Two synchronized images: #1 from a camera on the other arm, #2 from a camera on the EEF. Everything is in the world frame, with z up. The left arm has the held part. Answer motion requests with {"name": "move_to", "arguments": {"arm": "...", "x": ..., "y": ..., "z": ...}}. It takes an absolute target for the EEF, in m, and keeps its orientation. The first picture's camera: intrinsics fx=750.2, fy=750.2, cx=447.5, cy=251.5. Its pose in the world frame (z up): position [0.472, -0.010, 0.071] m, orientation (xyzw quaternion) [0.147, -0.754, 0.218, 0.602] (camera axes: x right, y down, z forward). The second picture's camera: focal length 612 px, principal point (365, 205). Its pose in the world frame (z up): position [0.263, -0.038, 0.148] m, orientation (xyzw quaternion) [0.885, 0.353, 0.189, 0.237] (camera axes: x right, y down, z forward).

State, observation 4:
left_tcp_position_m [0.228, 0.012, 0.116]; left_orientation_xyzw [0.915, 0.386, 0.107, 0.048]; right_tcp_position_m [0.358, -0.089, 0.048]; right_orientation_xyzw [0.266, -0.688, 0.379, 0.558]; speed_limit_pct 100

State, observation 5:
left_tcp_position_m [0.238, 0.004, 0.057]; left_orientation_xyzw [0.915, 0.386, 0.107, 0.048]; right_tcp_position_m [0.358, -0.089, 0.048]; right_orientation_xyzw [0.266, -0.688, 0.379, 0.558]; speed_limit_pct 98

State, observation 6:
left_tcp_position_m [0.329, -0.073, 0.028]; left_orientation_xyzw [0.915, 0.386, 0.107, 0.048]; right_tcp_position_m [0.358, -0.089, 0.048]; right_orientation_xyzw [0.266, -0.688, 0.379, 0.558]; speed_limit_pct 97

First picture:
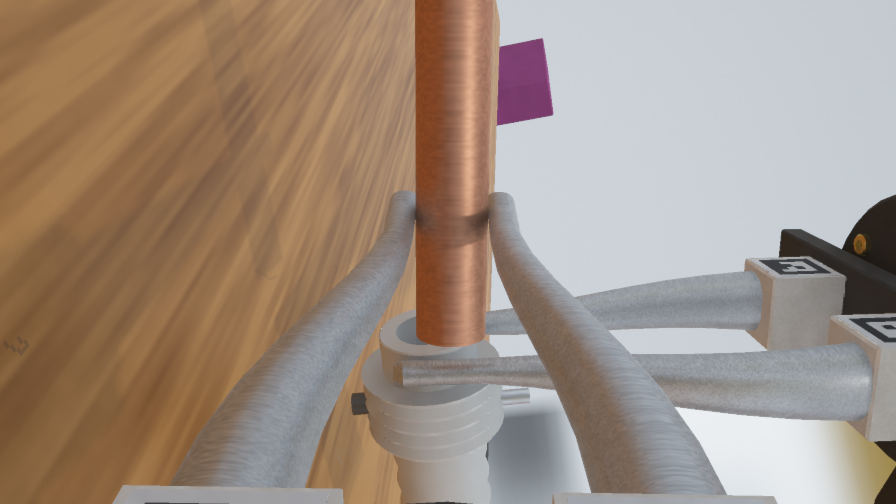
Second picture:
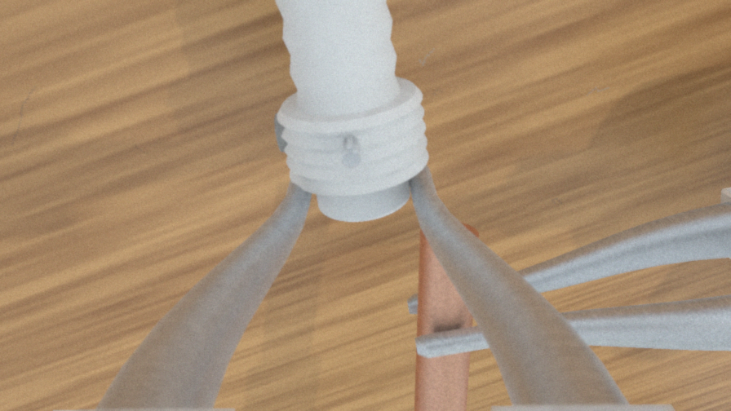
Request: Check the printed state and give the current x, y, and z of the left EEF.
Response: [0.329, -0.073, 0.028]

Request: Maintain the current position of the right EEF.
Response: {"name": "move_to", "arguments": {"arm": "right", "x": 0.358, "y": -0.089, "z": 0.048}}

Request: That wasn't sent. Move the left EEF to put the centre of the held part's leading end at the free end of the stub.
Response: {"name": "move_to", "arguments": {"arm": "left", "x": 0.345, "y": -0.064, "z": 0.037}}

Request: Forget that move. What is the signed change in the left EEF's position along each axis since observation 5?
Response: [0.091, -0.077, -0.029]
